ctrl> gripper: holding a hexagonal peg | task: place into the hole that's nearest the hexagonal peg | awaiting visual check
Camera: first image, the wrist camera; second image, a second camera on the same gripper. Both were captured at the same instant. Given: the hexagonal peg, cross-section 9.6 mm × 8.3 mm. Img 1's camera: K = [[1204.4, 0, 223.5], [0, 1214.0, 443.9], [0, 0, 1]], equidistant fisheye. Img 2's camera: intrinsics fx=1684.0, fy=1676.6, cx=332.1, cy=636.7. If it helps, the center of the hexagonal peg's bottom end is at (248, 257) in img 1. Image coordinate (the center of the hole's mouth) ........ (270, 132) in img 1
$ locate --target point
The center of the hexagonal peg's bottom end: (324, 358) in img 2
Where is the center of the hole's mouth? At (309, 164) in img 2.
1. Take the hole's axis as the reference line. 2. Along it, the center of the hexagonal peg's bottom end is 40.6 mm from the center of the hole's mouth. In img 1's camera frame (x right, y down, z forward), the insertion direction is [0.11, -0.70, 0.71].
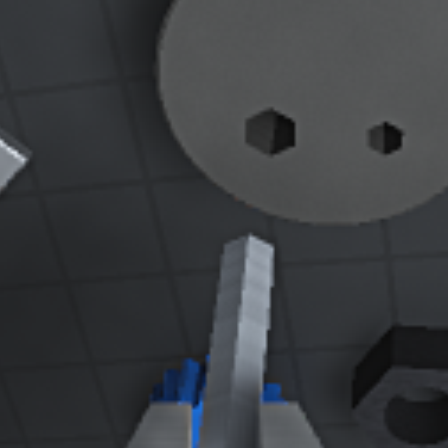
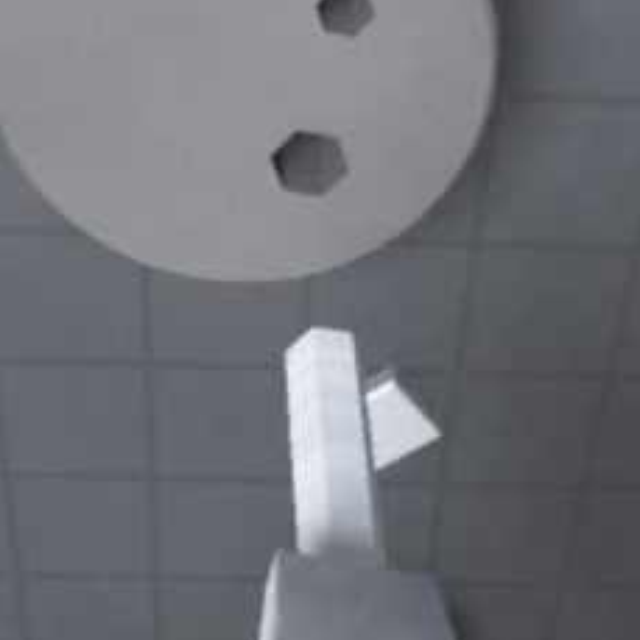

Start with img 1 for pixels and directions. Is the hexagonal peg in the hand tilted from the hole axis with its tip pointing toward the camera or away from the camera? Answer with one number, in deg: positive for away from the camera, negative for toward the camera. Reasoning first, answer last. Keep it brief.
If it were straight, the hexagonal peg would be seen about 36° from end-on
It's seen about 38° from end-on
Its tail end leans 38 - 36 = 2° away from the camera, so its tip points toward the camera
Answer: -2

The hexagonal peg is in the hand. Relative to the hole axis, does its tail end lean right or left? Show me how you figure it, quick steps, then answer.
Tip at (248, 257)
30 mm back along its center line: (235, 376)
If it were straight, that would be at (230, 372)
The difference has a component of 6.2 px right
At about 6.52 px/mm, that's 6.2 / 6.52 = 1.0 mm
Its tail end leans asin(1.0 / 30) = 2° that way, so its tip points left
Answer: right

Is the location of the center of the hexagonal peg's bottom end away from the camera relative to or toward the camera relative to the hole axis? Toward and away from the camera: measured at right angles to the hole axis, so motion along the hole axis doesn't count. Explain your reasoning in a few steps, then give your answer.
Img 1: tip at (248, 257), hole at (270, 132)
Img 2: tip at (324, 358), hole at (309, 164)
Let g be the gap along the axis, d the offset away from img 1's camera, and s the offset to the right in img 1
s ≈ -0.3 mm
In img 1 it looks 21.6 mm out along the axis: 0.5 g + 0.86 d = 21.6
In img 2 it looks 1.2 mm across the axis (right is positive): 0.94 d + 0.35 s = 1.2
Solving: g = 40.8 mm, d = 1.4 mm
Answer: away
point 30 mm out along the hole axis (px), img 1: (257, 216)
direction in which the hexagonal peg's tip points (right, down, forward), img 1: [0.08, -0.72, 0.69]
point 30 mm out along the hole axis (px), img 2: (313, 298)
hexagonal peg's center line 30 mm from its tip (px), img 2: (340, 528)
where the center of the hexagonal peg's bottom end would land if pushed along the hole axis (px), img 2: (319, 168)
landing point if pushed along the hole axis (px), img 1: (267, 138)
